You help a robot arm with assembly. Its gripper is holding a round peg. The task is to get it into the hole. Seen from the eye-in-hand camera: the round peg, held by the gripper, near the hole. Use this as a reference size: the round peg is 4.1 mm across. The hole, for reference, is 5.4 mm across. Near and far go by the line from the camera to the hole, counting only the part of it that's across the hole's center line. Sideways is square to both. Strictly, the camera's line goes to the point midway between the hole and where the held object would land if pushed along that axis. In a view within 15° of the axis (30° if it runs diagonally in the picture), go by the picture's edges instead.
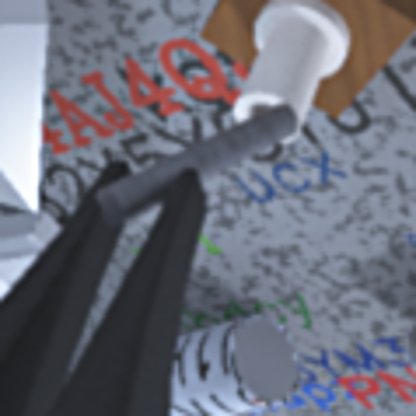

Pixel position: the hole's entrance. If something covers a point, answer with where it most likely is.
[267, 118]
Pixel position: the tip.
[285, 119]
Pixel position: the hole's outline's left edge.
[246, 110]
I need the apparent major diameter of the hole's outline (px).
44
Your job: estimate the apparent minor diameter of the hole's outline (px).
29
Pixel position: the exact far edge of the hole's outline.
[261, 132]
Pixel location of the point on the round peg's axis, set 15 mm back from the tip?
[196, 164]
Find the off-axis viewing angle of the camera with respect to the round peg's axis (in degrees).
45
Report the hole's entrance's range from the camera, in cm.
13.6 cm
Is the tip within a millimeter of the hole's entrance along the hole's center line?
no
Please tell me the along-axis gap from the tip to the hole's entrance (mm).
4
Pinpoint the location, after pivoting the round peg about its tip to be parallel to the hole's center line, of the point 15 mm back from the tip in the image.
[247, 216]
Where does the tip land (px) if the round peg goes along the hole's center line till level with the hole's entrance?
[295, 93]
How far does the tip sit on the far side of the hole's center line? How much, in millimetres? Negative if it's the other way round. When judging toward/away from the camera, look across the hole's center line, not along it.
-6
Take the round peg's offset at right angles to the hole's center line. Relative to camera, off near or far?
Near
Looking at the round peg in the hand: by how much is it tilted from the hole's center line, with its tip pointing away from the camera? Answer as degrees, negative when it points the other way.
10
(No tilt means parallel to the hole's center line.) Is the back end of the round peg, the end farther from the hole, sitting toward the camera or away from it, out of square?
Toward the camera
